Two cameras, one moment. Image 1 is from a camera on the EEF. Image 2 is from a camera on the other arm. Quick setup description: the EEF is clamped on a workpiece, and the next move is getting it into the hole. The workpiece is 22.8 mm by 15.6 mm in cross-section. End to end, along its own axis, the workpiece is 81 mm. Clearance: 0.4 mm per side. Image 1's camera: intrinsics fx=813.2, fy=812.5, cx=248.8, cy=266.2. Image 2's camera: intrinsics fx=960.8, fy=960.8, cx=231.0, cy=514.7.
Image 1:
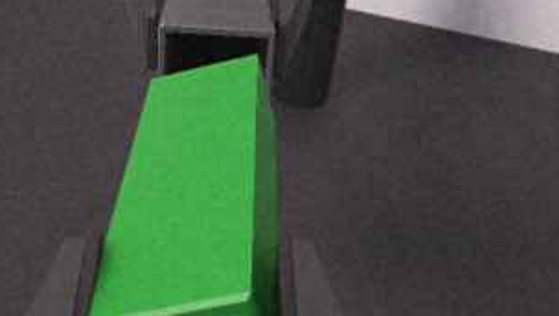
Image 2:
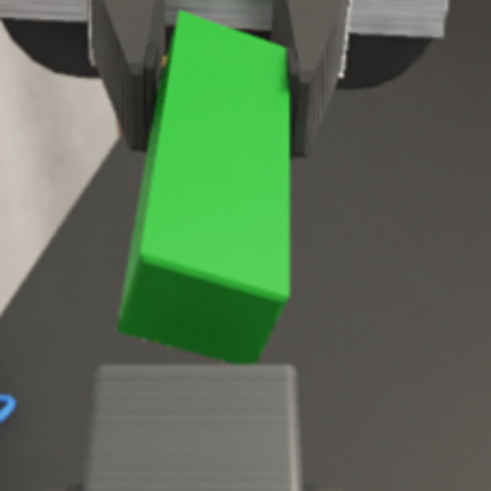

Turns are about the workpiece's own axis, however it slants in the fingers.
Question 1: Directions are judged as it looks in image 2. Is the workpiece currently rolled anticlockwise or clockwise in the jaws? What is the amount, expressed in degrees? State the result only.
clockwise, 16°

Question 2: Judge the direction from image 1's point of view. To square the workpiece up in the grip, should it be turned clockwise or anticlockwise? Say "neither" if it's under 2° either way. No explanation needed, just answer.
clockwise
